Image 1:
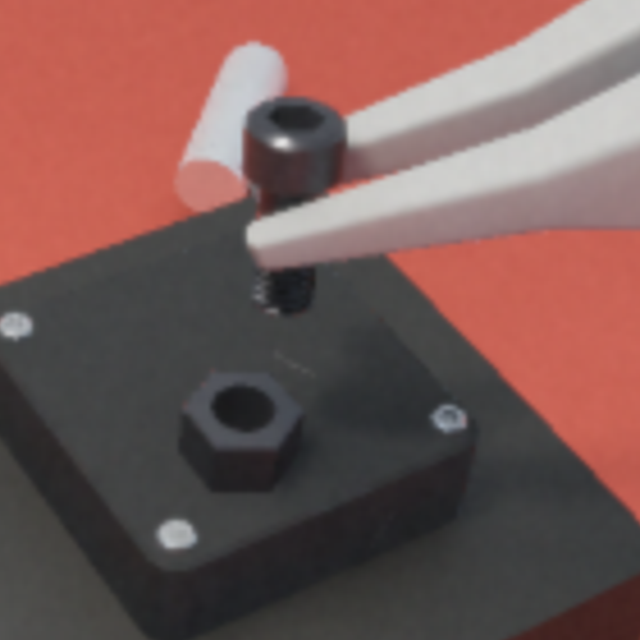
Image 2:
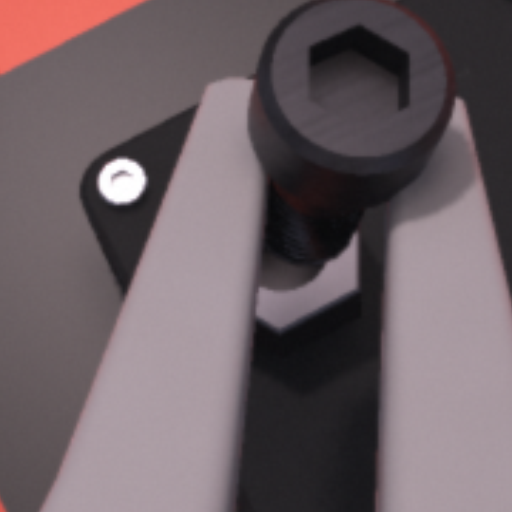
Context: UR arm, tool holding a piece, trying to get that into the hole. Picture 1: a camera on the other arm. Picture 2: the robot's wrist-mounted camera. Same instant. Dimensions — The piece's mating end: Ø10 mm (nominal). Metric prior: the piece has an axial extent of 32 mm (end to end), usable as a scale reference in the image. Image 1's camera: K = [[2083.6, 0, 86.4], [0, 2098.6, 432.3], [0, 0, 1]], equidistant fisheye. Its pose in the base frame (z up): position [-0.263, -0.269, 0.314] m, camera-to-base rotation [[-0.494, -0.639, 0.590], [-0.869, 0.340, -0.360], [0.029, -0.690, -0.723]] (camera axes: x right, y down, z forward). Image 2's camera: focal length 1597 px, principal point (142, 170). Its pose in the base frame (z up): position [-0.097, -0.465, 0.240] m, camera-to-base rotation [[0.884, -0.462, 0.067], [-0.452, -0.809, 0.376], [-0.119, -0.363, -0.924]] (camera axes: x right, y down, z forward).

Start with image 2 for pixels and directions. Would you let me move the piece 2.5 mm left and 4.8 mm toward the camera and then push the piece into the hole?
No. That move goes the wrong way. Tilt the piece's upper end 9 degrees left, pivoting on its lower end. Shift the piece 2.5 mm left and 4.8 mm away from the camera. Then guide it straight in.

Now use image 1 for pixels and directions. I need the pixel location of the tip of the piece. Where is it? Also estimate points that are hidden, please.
(282, 300)

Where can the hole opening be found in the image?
(243, 408)

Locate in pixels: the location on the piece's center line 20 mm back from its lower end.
(290, 189)

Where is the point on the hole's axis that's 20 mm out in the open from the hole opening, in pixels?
(254, 317)

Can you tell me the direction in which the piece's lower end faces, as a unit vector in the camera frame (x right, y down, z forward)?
[-0.01, 0.80, 0.61]

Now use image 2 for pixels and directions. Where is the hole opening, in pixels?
(281, 244)

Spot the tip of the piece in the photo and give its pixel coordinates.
(303, 219)

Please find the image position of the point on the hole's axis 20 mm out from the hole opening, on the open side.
(273, 179)

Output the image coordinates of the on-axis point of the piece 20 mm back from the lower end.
(335, 137)

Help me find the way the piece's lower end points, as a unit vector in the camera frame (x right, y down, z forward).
[-0.04, 0.37, 0.93]

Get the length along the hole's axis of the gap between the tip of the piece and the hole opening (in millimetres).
20.9

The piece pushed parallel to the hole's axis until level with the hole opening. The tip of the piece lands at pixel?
(308, 284)

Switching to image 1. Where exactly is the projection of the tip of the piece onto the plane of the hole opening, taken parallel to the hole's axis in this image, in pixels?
(270, 395)

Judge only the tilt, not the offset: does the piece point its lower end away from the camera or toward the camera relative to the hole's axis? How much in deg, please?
9 degrees toward

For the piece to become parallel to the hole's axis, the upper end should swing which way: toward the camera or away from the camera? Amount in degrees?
9 degrees toward
